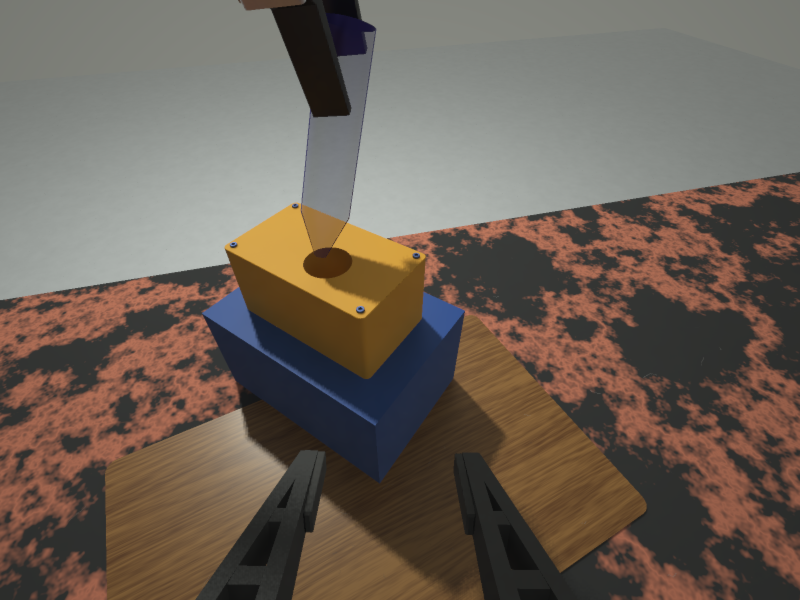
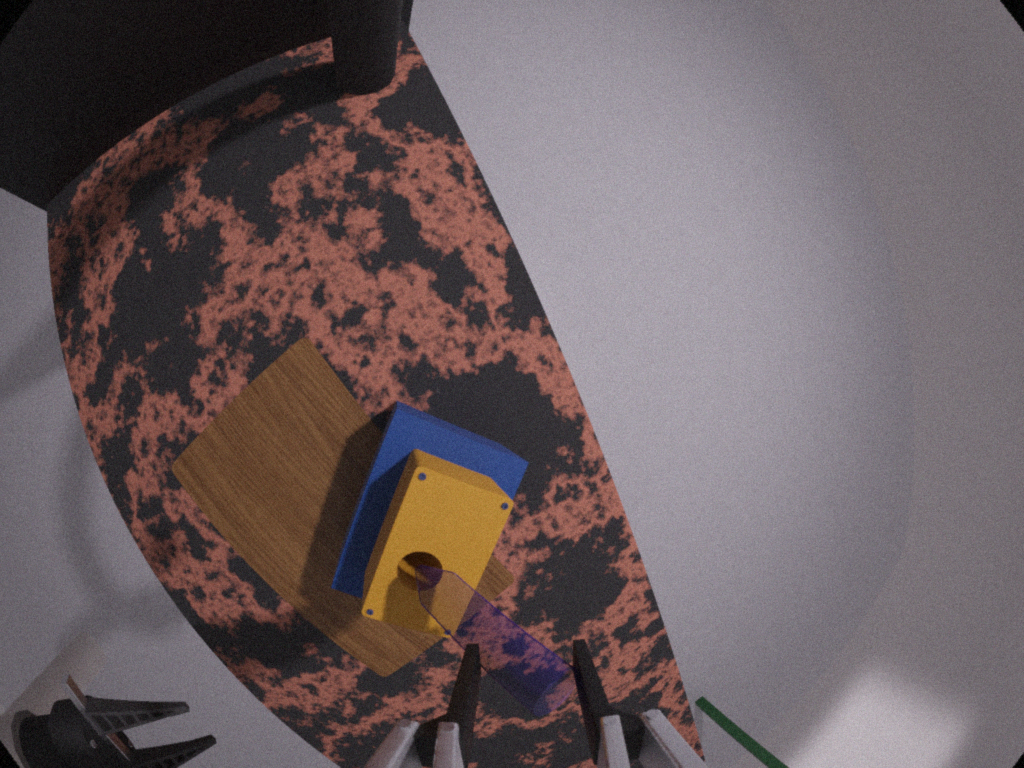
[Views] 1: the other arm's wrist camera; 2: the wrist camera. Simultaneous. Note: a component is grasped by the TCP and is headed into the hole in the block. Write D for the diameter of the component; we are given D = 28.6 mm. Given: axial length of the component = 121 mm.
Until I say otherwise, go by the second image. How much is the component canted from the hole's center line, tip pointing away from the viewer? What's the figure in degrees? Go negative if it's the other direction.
-9

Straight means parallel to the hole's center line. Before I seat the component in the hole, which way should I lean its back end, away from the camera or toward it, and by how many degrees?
Toward the camera, by 9 degrees.

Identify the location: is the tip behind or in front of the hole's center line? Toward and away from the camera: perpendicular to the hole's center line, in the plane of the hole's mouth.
In front

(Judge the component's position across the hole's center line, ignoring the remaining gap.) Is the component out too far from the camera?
No
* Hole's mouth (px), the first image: (327, 262)
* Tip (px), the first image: (320, 255)
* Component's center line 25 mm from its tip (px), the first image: (325, 215)
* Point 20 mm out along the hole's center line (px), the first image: (323, 235)
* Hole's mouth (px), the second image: (419, 571)
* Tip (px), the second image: (419, 569)
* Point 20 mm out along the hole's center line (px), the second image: (422, 587)
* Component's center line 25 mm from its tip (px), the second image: (439, 590)
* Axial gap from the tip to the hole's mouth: 4.6 mm
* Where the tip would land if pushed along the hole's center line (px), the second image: (419, 566)
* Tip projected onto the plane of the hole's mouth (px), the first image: (321, 261)

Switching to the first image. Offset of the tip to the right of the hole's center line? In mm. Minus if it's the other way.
-3.8

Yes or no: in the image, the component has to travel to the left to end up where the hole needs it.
No
